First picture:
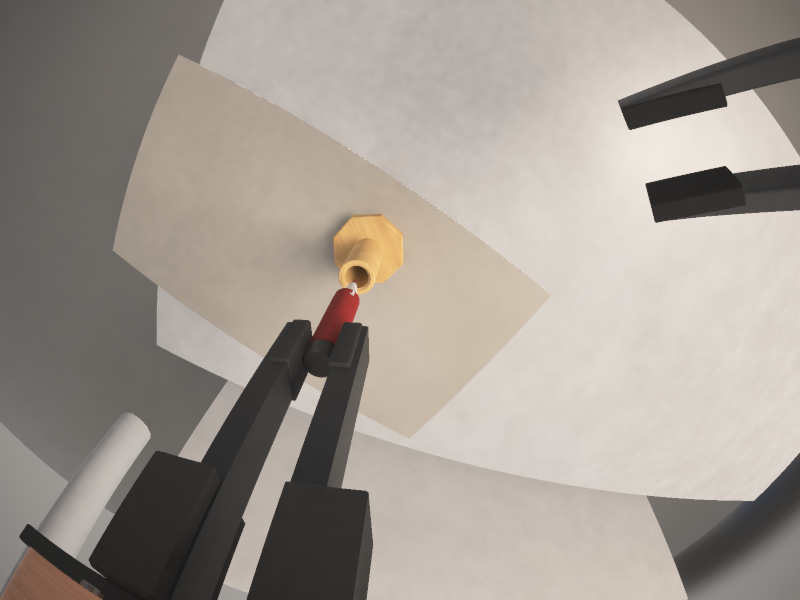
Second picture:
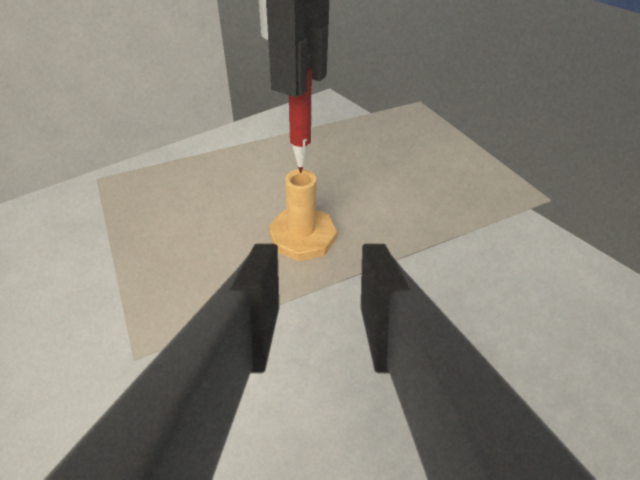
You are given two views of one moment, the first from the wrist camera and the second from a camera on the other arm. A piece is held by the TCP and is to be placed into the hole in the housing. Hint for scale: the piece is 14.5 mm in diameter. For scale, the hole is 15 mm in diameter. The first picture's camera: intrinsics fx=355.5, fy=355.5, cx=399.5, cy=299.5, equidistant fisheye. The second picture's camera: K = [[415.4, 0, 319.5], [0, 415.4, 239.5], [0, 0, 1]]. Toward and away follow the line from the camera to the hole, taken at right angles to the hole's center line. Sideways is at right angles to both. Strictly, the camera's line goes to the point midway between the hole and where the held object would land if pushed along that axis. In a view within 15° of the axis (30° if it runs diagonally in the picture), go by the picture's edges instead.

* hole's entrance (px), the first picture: (356, 278)
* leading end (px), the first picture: (355, 281)
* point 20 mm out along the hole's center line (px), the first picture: (350, 291)
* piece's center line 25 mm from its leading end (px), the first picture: (347, 298)
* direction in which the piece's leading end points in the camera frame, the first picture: [0.06, -0.43, 0.90]
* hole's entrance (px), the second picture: (300, 178)
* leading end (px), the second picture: (300, 172)
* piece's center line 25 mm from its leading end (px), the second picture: (300, 143)
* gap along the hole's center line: 5 mm
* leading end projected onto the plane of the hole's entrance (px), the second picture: (300, 178)
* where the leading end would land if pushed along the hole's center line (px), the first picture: (356, 278)

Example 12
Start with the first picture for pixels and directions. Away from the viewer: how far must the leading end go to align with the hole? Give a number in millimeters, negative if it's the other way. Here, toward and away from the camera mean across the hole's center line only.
0

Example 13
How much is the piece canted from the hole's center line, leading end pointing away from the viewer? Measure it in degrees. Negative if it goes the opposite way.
-0.2
